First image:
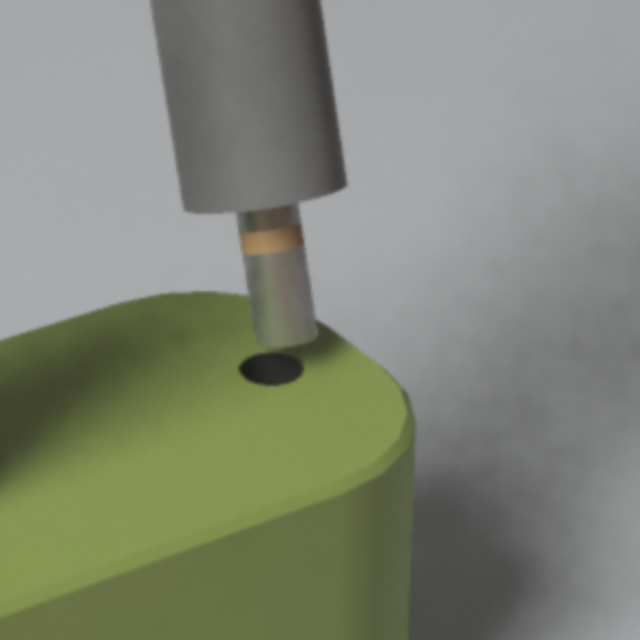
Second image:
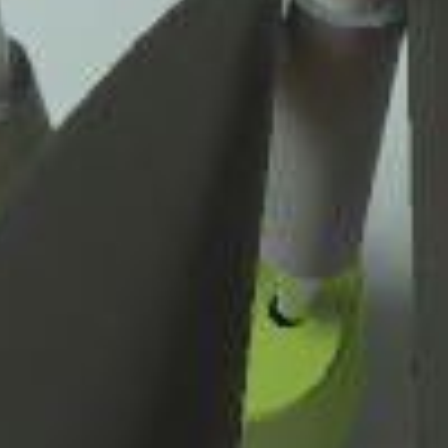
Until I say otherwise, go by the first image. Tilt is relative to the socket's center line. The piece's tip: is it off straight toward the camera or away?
Toward, by 19°.

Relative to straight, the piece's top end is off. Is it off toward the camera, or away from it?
away

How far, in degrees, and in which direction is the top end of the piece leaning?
9° to the left

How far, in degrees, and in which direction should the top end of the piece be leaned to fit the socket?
9° to the right

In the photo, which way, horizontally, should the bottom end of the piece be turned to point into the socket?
Left

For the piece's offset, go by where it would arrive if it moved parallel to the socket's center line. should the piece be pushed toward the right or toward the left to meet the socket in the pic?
toward the left

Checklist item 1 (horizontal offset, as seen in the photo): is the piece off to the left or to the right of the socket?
Right

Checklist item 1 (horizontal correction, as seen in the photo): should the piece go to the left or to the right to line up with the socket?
Left
